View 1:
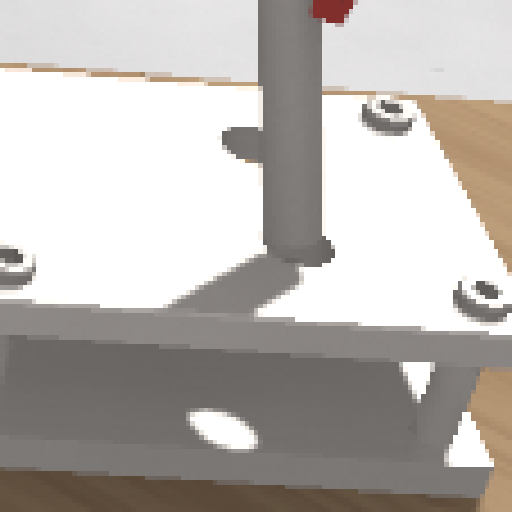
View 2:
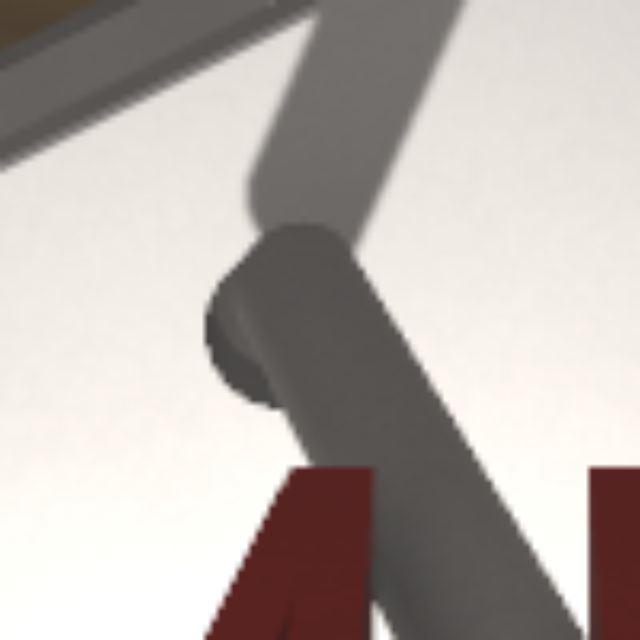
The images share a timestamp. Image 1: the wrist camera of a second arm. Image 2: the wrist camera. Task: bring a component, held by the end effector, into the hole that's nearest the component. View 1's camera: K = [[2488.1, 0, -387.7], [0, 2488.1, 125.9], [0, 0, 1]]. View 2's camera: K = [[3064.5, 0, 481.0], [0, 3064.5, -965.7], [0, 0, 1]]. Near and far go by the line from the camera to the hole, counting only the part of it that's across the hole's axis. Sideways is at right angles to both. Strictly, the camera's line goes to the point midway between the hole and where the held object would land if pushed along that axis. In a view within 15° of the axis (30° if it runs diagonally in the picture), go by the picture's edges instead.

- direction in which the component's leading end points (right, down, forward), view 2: [-0.26, 0.01, 0.96]
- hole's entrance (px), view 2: (285, 328)
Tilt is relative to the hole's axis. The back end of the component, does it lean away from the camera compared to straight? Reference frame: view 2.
No
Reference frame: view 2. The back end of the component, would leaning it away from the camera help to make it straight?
Yes
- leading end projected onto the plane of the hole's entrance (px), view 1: (285, 258)
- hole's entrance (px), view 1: (298, 244)
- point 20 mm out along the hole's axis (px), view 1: (345, 96)
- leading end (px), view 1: (293, 232)
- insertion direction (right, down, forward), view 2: [0.00, 0.00, 1.00]
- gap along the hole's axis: 4 mm
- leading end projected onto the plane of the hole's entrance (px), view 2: (300, 259)
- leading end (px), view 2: (296, 287)
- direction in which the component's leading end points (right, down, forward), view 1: [0.14, 0.88, 0.46]
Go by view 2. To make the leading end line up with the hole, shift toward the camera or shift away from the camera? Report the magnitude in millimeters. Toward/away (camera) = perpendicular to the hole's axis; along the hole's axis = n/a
4 mm away
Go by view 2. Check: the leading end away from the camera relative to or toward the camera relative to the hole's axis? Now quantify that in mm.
4 mm toward
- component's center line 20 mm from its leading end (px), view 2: (388, 456)
